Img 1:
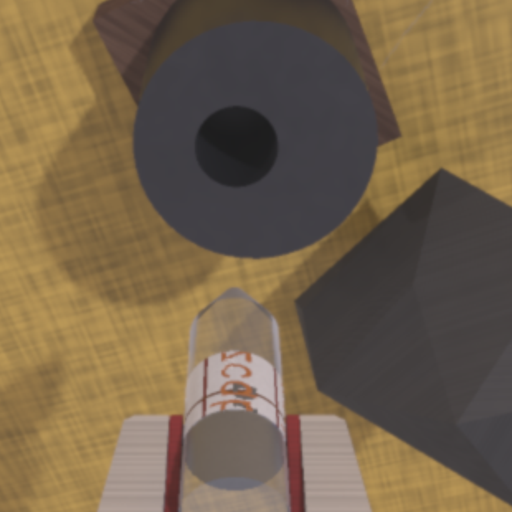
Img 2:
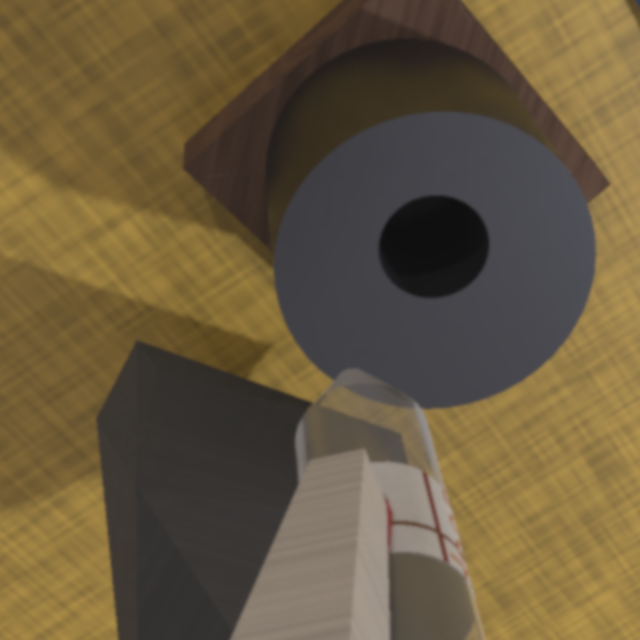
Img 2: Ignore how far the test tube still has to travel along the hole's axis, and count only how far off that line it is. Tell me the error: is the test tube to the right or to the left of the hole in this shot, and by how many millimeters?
To the left, 16.3 millimeters

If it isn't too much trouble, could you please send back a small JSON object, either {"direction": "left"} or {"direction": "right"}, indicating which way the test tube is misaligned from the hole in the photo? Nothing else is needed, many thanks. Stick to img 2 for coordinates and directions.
{"direction": "left"}
